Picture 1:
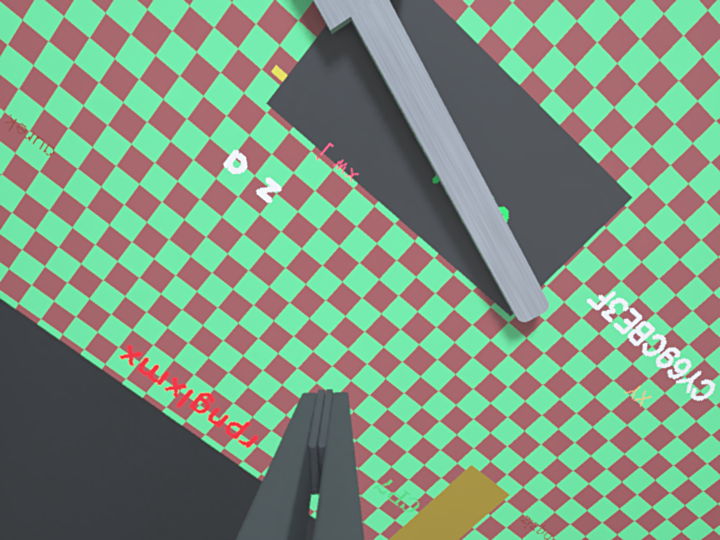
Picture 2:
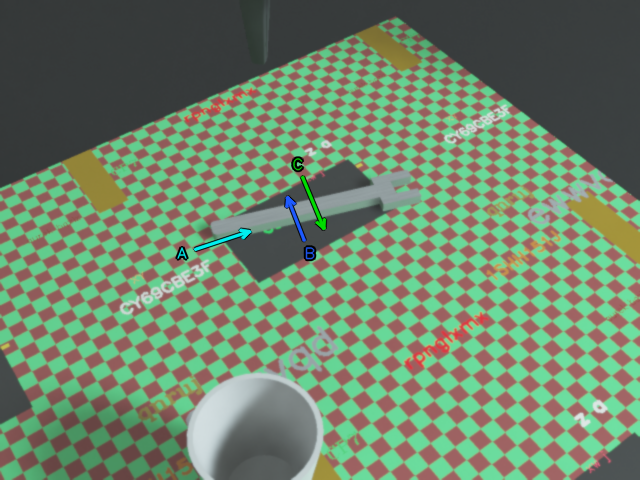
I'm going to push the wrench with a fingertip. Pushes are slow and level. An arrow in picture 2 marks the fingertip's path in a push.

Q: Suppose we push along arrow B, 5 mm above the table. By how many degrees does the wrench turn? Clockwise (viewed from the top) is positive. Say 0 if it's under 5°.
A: 21
